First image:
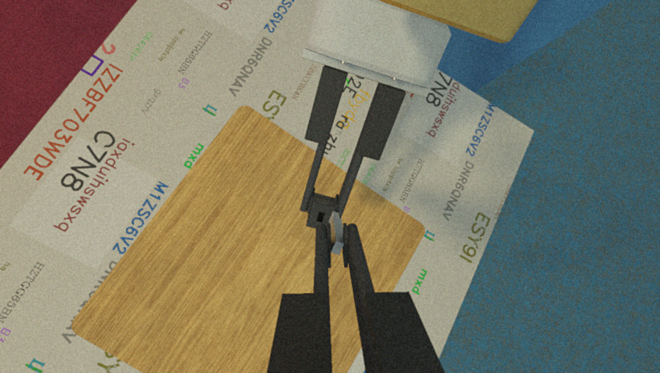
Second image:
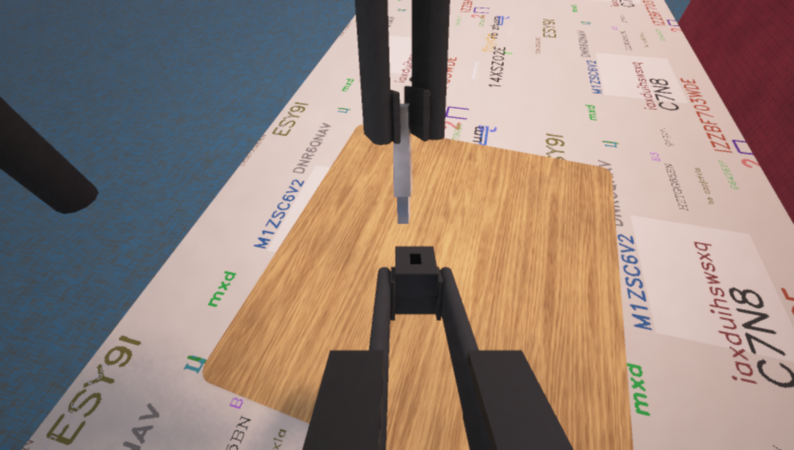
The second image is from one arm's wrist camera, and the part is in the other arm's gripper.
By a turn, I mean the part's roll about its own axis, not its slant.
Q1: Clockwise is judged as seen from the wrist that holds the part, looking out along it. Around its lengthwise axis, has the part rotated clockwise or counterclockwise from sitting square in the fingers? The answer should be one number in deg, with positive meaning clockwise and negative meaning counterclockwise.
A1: 22.1
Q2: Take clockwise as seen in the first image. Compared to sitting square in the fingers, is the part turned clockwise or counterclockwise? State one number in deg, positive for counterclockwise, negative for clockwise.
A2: -22.1
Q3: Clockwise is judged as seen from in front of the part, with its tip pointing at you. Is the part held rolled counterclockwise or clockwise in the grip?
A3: counterclockwise
